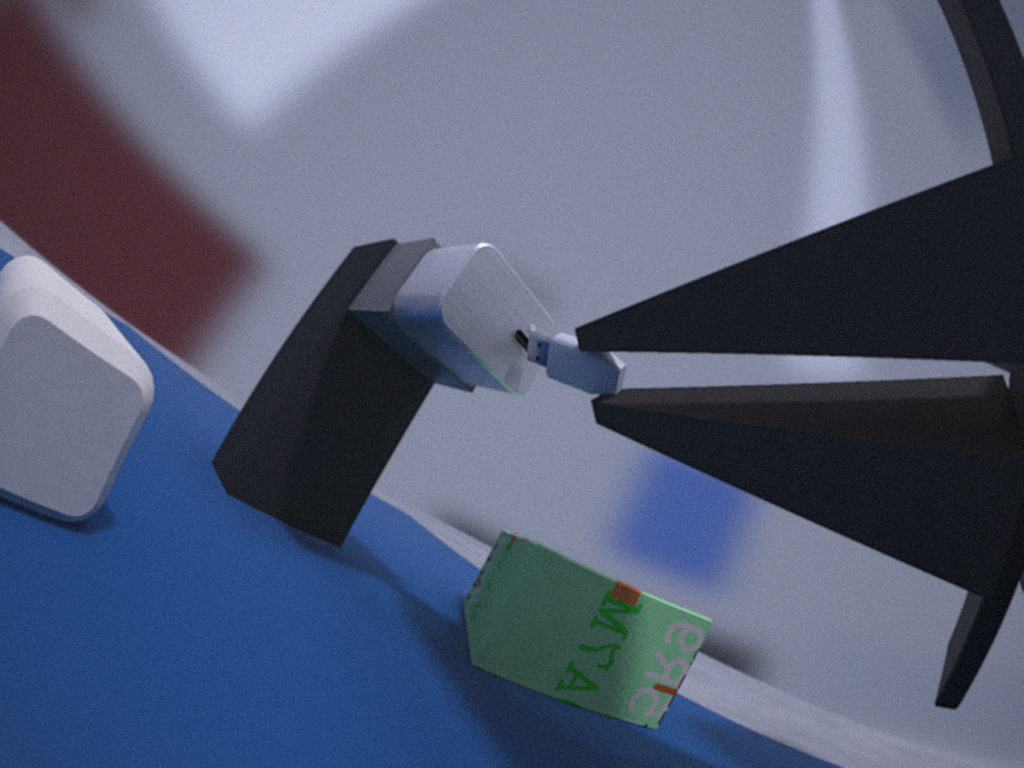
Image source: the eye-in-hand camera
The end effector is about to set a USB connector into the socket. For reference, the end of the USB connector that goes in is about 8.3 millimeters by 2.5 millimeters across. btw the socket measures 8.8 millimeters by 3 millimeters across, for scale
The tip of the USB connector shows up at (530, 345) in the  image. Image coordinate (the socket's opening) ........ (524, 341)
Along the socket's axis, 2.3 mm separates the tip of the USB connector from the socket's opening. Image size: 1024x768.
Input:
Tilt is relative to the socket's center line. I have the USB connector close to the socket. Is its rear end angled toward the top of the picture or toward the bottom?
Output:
Bottom
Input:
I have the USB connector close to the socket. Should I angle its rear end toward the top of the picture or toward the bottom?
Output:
Top
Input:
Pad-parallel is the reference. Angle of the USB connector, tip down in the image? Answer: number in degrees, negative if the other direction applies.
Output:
-25.4
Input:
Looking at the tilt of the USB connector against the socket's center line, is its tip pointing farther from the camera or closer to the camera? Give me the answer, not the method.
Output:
closer
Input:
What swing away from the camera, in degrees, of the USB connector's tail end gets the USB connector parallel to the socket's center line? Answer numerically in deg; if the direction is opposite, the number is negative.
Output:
-14.2
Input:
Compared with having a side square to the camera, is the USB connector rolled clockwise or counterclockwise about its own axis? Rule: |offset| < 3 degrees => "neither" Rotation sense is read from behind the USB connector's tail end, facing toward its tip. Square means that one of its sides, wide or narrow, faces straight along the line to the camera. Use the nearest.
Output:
counterclockwise
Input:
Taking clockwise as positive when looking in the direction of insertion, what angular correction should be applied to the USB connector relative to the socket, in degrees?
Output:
-37.7°
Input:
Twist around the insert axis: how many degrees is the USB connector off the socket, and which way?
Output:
37.7°, clockwise
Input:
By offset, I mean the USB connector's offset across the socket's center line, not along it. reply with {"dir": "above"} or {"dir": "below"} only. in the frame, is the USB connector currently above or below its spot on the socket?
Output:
{"dir": "below"}
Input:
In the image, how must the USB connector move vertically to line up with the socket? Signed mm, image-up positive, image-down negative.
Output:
+0.8 mm
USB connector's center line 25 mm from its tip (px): (620, 379)
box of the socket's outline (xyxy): [514, 329, 534, 354]
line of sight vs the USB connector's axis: 62.8 degrees
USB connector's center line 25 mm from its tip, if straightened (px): (614, 357)
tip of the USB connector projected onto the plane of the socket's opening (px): (523, 345)
